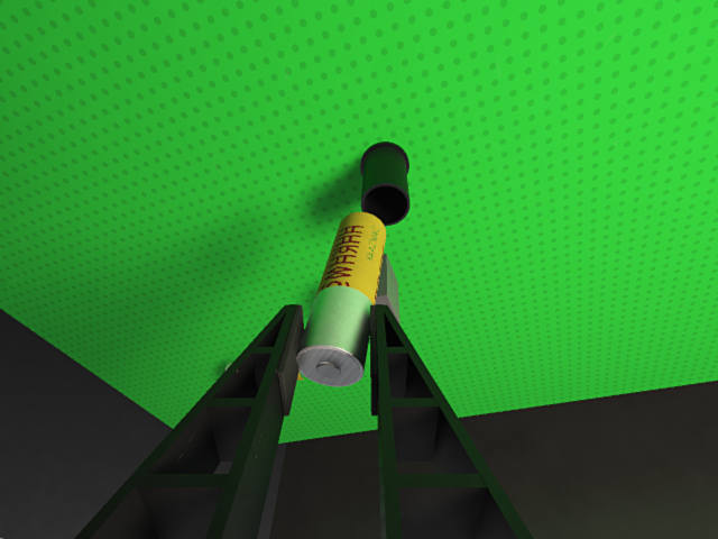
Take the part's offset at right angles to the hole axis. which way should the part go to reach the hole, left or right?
right
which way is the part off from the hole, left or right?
left
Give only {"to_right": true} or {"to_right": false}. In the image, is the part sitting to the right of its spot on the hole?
{"to_right": false}
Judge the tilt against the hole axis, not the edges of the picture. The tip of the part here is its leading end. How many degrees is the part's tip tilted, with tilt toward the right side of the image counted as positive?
6°
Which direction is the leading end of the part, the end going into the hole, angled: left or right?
right
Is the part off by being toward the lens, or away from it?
Toward the lens, 4 mm.
